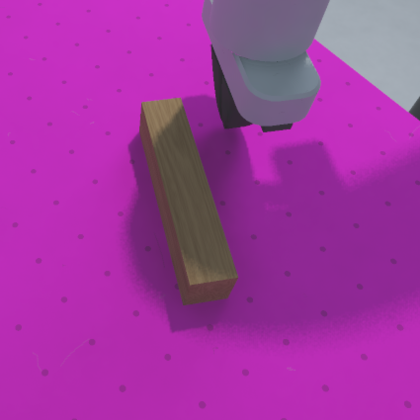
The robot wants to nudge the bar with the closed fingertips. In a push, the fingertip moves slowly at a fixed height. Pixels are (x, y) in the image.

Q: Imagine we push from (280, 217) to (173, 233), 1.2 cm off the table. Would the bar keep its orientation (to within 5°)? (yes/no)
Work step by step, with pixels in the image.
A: In the image, it goes mostly left.
The center of mass is at (181, 194).
The push's line passes below the center of mass.
Pushing left, below the center of mass, turns it clockwise.
Answer: no
